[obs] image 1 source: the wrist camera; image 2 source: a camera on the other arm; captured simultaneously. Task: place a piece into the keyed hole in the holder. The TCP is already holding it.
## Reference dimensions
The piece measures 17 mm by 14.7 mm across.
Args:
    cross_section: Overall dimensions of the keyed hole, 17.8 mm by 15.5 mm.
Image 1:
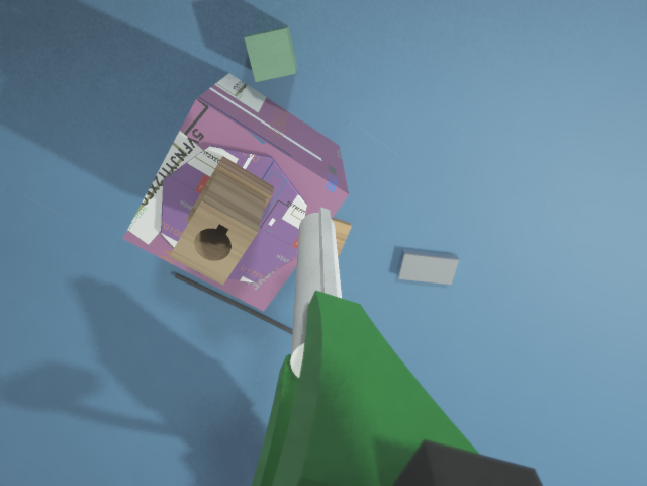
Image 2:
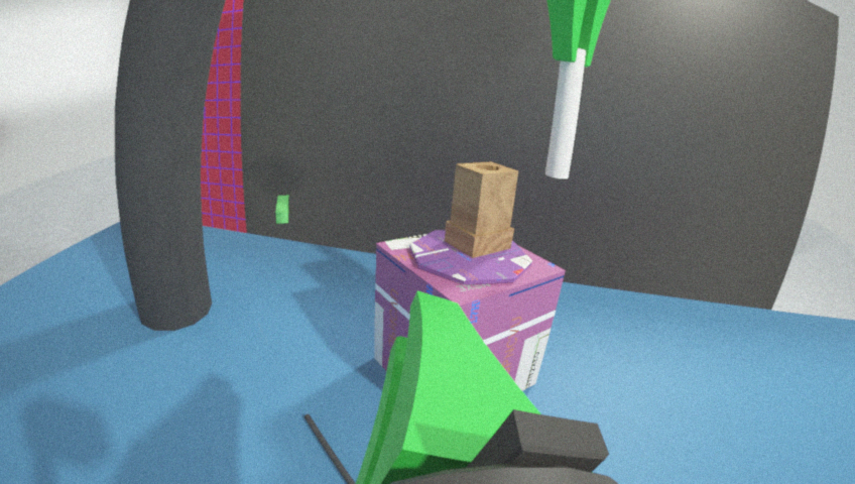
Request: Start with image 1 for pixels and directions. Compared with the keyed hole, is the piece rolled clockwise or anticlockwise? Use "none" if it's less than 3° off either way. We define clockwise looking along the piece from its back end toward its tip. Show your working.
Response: Across its tip, its midline runs from (300, 223) to (333, 234)
Matched to the keyed hole, that would run from (302, 220) to (331, 237)
So it's rolled about 13° anticlockwise
Answer: Anticlockwise

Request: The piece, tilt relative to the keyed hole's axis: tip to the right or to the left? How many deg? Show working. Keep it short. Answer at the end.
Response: Tip at (317, 229)
30 mm back along its center line: (317, 265)
If it were straight, that would be at (317, 265)
The difference has a component of 0.0 px to the left
At about 2.81 px/mm, that's 0.0 / 2.81 = 0.0 mm
Its back end leans asin(0.0 / 30) = 0° that way
Answer: 0°

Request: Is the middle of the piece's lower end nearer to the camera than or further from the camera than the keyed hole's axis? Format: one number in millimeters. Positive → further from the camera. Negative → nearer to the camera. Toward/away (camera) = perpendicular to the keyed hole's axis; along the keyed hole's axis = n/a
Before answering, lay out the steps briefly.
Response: Image 1: tip at (317, 229), keyed hole at (212, 244)
Image 2: tip at (556, 175), keyed hole at (487, 167)
Let g be the gap along the axis, d the offset away from image 1's camera, and s the offset to the right in image 1
s ≈ 40.6 mm
In image 1 it looks -21.9 mm out along the axis: 0.49 g + 0.85 d - 0.18 s = -21.9
In image 2 it looks 0.9 mm out along the axis: 0.98 g - 0.19 d - 0.09 s = 0.9
Solving: g = 1.2 mm, d = -17.9 mm
Answer: -17.9
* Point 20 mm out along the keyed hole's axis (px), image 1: (202, 268)
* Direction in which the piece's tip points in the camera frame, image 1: [-0.02, -0.45, 0.89]
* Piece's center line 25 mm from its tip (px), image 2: (562, 136)
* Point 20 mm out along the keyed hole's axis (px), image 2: (490, 136)
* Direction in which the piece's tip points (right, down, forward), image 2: [-0.08, 0.92, 0.39]
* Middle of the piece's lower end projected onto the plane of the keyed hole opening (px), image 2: (556, 177)
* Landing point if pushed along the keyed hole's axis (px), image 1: (316, 227)

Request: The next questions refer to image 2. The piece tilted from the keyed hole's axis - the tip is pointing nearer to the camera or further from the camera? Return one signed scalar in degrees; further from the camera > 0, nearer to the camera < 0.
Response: 0

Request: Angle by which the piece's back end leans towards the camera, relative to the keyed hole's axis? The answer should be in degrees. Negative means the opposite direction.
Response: 0
